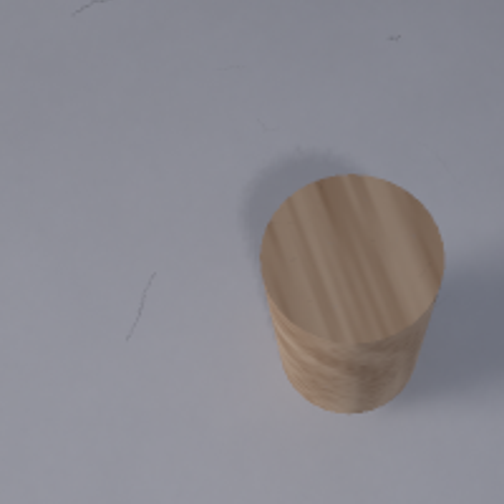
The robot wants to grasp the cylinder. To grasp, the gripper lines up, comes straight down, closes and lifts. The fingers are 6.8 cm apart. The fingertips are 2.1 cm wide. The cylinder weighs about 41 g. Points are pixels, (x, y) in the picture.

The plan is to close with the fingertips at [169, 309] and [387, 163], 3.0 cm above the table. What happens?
It slips out as the fingers close.
